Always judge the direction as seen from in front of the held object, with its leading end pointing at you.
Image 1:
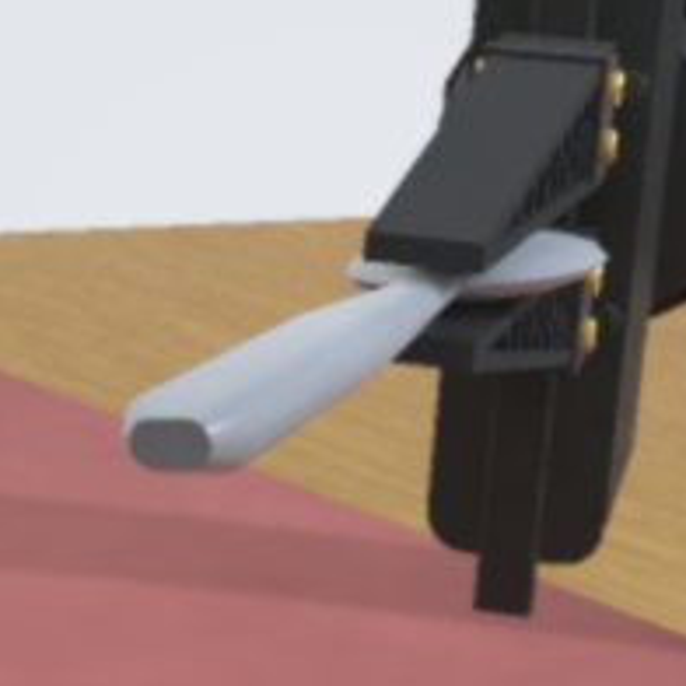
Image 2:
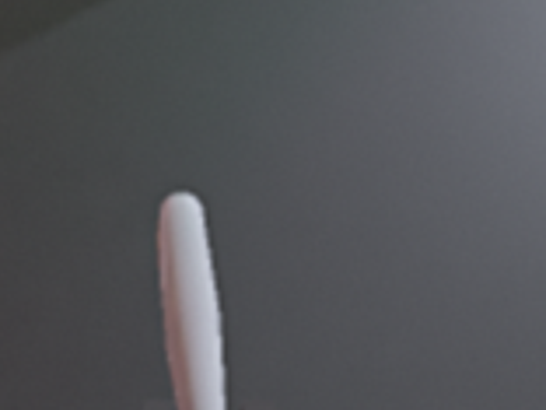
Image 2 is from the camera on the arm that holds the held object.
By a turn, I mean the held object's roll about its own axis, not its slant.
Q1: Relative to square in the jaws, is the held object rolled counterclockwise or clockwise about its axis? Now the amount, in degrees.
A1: 7.4° counterclockwise
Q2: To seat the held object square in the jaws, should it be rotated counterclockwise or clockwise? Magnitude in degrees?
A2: 7.4° clockwise
